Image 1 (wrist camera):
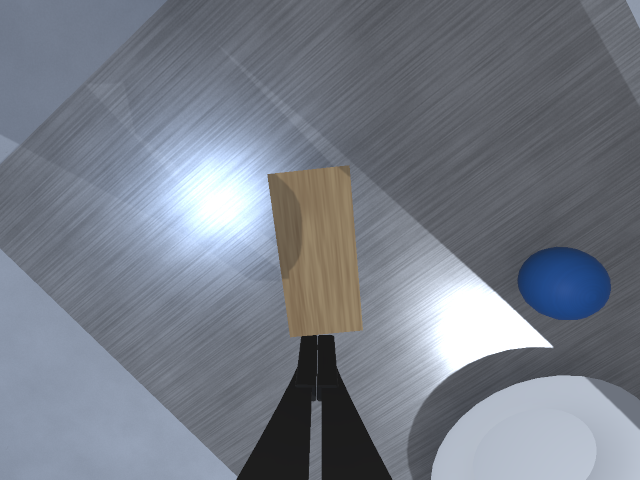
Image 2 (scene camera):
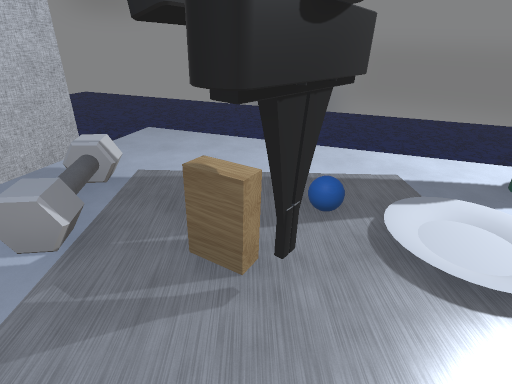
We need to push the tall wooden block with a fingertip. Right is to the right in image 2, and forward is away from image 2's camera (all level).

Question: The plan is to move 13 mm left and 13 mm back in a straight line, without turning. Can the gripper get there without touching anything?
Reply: Yes.
